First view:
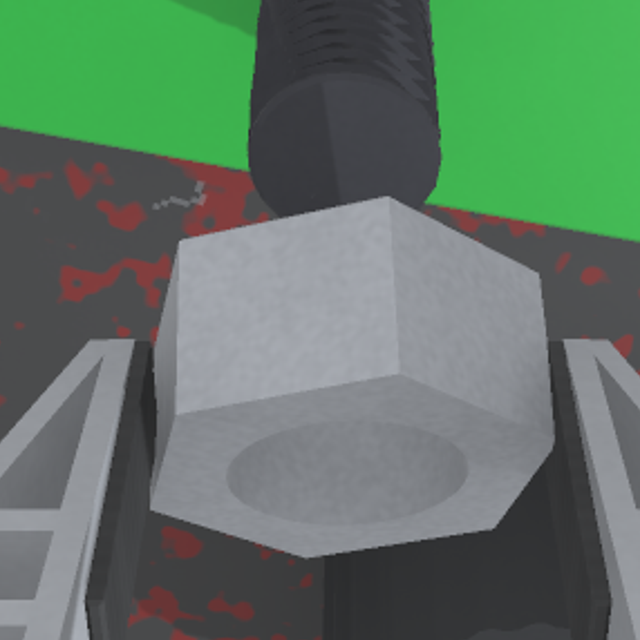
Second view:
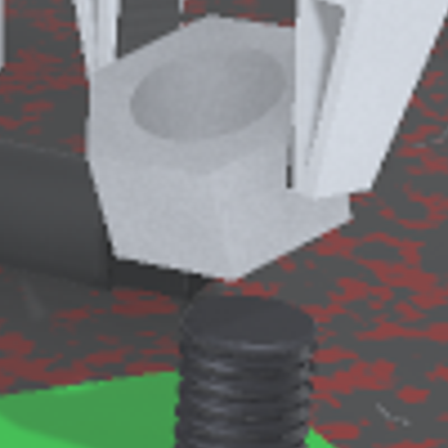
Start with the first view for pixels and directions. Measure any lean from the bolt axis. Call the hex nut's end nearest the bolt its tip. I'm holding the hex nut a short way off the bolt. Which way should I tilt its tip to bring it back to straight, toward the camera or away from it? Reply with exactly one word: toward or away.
away

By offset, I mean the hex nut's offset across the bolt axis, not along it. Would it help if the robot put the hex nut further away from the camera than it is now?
No

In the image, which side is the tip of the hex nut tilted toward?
Left

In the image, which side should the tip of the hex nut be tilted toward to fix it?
Right

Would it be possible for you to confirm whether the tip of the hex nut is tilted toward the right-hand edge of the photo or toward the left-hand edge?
It is tilted toward the left-hand edge.
